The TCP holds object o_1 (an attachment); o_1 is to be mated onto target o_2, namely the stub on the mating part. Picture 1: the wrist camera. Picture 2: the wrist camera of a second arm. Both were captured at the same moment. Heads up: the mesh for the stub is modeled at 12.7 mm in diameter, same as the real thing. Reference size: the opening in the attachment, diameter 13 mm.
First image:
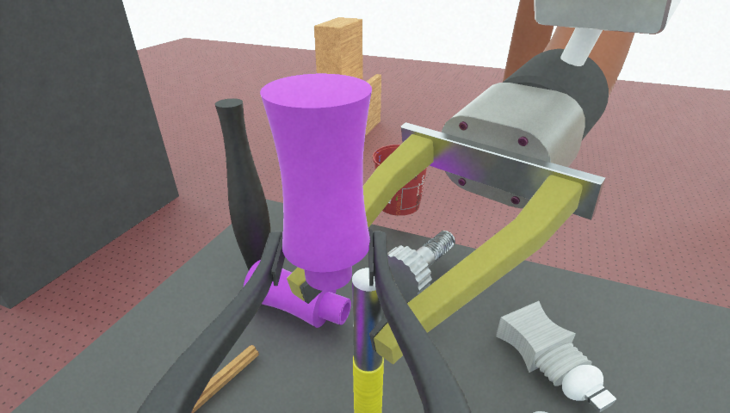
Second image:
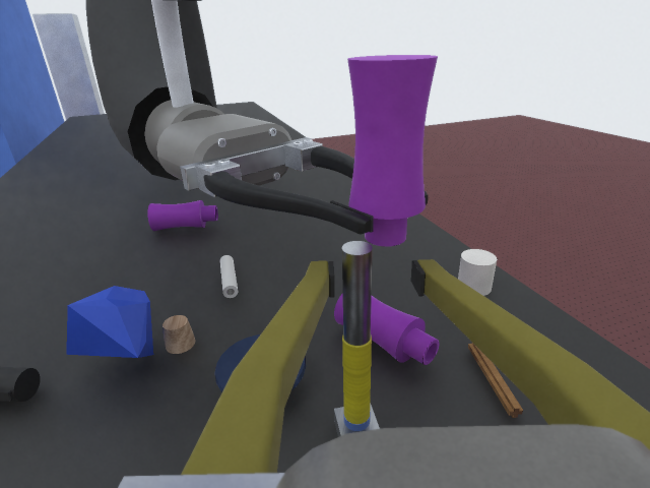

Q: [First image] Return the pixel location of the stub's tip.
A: (368, 279)
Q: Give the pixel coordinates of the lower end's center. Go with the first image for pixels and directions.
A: (328, 274)
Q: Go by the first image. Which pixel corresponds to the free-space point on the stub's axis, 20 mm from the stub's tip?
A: (369, 237)
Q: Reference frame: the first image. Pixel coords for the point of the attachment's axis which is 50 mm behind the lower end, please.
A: (321, 156)
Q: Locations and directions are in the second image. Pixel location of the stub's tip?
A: (357, 247)
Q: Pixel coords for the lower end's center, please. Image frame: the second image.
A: (385, 237)
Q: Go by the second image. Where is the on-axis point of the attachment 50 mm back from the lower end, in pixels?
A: (389, 119)
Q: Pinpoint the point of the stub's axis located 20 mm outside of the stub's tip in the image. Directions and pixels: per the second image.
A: (357, 203)
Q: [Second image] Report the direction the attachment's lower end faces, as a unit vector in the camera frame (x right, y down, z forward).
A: [0.03, 0.89, 0.46]
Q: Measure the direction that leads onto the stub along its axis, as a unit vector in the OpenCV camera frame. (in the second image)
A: [0.03, 0.89, 0.46]
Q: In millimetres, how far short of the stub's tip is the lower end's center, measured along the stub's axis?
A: 0.1 mm
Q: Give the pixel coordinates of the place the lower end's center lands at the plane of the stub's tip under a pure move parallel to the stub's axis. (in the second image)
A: (385, 237)
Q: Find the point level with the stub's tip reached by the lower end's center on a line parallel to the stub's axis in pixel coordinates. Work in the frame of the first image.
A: (328, 274)
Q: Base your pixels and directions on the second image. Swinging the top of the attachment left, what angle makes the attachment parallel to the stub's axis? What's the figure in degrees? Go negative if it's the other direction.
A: 0.0
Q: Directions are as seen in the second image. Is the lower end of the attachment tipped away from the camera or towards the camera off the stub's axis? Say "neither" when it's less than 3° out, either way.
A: neither
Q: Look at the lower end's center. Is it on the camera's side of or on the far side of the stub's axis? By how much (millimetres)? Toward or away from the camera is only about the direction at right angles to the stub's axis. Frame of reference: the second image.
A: Far side, 9.9 mm
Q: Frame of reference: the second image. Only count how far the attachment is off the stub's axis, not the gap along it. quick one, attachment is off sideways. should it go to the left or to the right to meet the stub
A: to the left
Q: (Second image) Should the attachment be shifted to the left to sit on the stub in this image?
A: Yes
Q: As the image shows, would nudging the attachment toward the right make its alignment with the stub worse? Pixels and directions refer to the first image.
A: No
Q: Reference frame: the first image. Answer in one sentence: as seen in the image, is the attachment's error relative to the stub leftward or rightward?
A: Its error is leftward.
